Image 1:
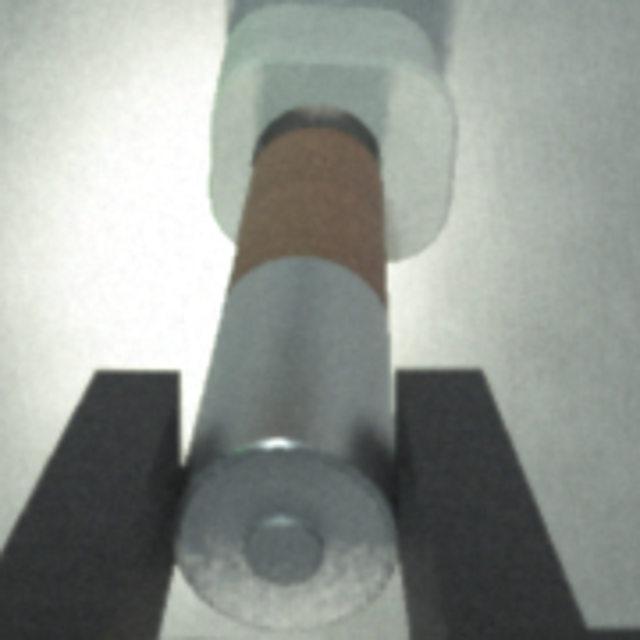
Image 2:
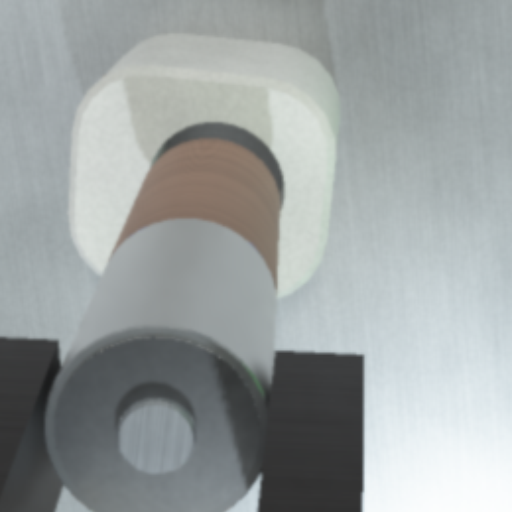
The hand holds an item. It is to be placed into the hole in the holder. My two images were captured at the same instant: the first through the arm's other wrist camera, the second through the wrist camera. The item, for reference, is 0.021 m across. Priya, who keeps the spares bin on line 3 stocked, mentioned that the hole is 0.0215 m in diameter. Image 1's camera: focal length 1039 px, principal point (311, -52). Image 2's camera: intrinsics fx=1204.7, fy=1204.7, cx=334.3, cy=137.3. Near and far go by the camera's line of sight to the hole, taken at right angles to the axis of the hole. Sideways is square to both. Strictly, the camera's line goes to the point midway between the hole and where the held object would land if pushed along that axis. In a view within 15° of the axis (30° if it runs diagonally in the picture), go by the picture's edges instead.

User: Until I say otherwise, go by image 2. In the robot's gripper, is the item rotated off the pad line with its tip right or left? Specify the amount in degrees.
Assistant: Left, 3°

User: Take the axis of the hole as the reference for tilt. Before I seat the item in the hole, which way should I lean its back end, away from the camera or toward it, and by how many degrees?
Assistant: Away from the camera, by 2 degrees.

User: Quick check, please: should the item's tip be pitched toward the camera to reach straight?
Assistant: Yes

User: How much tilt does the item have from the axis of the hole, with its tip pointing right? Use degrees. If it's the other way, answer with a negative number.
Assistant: -3

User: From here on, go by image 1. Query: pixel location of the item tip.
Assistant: (316, 188)

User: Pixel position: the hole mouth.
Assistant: (316, 165)

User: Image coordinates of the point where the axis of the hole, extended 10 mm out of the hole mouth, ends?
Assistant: (317, 193)

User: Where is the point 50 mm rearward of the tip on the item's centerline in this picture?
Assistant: (297, 398)

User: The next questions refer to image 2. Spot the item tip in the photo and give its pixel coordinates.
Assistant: (209, 206)

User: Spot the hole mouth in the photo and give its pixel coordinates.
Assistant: (215, 188)

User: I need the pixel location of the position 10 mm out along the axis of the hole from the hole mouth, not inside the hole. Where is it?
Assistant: (207, 209)

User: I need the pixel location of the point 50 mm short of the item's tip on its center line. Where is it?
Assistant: (178, 343)

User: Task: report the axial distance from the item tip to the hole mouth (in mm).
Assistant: 8.5 mm

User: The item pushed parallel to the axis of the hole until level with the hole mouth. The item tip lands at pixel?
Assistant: (216, 189)

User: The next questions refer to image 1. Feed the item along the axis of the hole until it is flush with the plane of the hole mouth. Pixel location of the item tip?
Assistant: (315, 165)

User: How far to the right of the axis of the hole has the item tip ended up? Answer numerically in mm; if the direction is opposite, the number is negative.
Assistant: -0.2

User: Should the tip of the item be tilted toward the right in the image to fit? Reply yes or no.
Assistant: no

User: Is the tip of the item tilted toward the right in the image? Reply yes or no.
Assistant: yes
